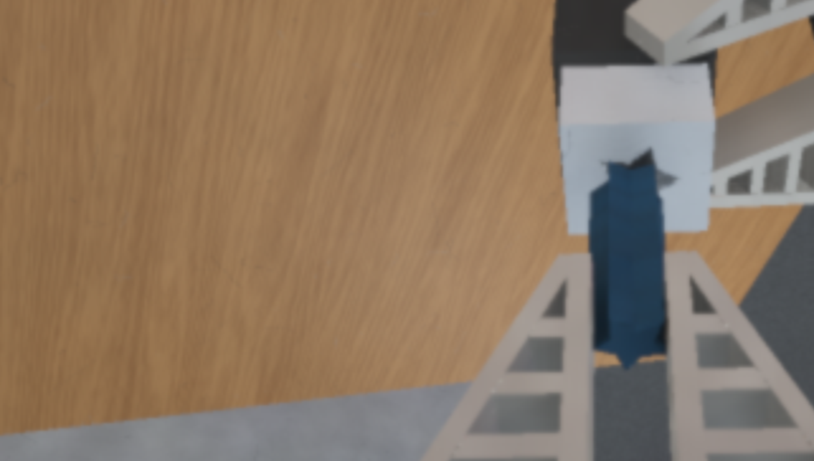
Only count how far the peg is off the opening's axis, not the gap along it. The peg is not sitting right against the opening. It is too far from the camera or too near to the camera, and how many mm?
Too near to the camera, by 1 mm.
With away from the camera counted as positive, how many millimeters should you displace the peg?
1 mm
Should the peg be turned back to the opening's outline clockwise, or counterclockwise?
counterclockwise
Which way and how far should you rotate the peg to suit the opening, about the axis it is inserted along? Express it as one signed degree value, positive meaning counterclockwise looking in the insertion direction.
+26.0°
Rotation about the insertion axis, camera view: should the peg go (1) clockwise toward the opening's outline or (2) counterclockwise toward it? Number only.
2
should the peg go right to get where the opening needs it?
yes
